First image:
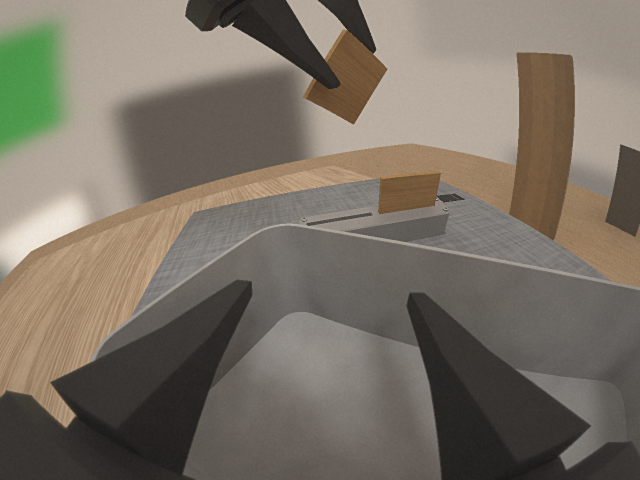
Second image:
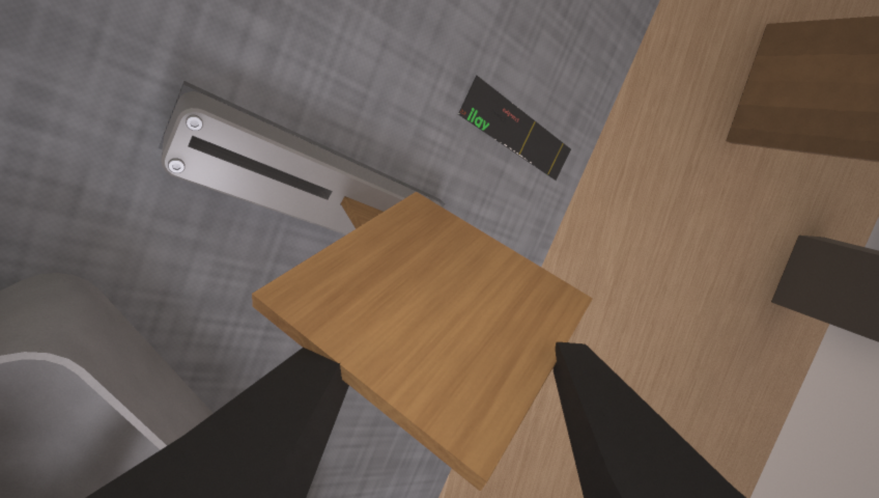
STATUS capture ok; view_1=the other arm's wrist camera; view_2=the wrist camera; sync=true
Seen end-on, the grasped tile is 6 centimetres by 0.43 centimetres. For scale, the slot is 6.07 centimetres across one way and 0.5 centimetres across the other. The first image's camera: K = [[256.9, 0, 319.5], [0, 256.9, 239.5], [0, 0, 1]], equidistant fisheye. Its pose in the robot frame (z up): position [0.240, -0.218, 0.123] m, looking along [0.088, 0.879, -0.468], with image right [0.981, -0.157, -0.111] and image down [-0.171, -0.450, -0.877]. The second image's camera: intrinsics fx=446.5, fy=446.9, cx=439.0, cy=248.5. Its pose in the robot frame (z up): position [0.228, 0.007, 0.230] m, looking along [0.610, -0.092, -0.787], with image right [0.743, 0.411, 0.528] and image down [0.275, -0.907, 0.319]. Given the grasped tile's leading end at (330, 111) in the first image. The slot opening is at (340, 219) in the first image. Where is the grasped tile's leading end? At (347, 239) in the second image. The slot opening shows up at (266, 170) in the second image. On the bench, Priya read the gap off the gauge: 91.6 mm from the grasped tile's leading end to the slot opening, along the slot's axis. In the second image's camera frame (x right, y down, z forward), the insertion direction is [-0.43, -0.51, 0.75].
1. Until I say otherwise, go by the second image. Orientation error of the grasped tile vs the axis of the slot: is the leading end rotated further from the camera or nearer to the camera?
nearer

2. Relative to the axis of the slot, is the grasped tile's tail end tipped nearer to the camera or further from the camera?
further

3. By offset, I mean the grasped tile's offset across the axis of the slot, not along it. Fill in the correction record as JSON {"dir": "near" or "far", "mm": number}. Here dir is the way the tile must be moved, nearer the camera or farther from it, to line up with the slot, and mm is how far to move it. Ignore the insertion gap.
{"dir": "far", "mm": 12.9}

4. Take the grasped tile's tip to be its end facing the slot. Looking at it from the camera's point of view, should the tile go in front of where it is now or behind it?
behind

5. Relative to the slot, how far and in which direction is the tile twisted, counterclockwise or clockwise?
It's twisted 29.3° counterclockwise.

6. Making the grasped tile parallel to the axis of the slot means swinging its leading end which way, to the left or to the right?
right
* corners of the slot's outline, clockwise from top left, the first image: (306, 223), (371, 212), (372, 215), (307, 226)
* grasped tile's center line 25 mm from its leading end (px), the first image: (346, 85)
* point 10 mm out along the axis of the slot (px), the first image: (339, 209)
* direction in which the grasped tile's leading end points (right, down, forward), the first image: [-0.48, 0.77, 0.43]
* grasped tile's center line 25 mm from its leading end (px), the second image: (422, 290)
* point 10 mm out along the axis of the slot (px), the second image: (270, 180)
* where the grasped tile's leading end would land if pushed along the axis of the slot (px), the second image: (287, 131)
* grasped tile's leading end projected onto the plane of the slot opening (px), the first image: (335, 207)

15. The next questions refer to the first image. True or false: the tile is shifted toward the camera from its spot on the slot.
False

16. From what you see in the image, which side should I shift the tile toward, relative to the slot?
The right

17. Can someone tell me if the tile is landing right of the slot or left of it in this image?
It's landing left of it.
